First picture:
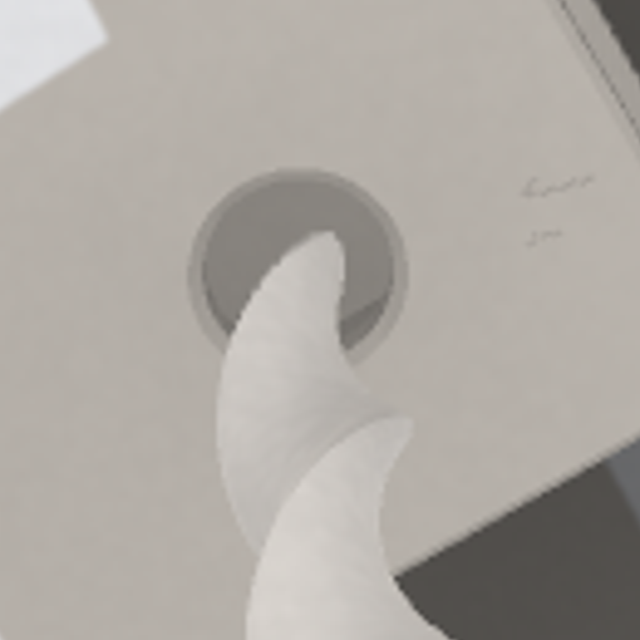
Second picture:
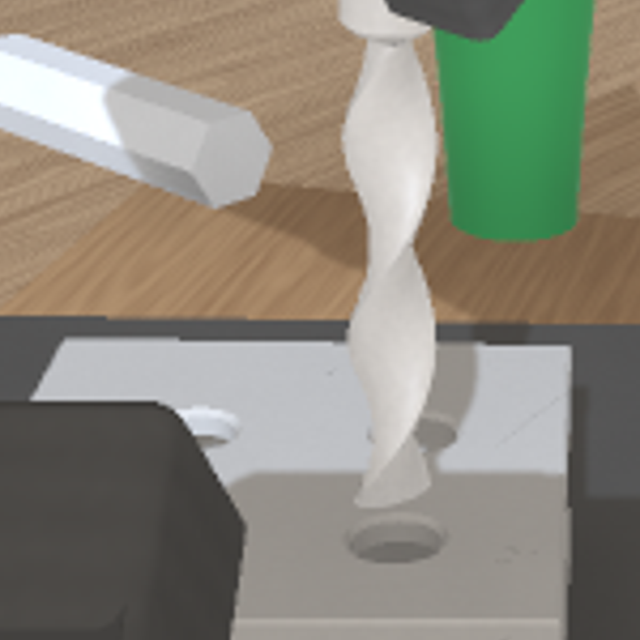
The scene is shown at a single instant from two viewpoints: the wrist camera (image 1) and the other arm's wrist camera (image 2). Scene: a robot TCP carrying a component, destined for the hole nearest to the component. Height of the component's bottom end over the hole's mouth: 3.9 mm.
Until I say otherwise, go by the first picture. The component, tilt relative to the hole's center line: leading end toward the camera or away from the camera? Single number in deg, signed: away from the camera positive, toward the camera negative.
-4
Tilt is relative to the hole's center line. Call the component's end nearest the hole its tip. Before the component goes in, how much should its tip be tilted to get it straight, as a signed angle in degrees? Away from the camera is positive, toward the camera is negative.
+4°
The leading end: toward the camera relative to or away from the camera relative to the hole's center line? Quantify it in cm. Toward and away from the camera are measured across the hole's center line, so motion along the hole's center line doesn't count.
0.00 cm
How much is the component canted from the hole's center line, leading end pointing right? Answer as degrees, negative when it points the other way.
-5
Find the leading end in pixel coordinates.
(292, 311)
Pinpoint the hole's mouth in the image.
(297, 277)
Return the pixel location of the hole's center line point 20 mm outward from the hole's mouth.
(289, 474)
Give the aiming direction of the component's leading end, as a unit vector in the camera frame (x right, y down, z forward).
[0.00, -0.54, 0.84]
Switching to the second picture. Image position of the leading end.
(393, 492)
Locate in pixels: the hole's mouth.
(396, 537)
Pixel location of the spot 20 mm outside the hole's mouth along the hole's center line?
(388, 297)
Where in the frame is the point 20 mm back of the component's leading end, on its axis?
(390, 261)
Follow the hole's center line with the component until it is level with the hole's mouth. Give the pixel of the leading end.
(394, 537)
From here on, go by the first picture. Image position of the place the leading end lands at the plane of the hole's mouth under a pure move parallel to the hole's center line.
(293, 278)
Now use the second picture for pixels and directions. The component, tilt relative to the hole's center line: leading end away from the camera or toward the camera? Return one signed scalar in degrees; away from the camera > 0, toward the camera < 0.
7
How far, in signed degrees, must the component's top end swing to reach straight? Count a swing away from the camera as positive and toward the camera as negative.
+7°
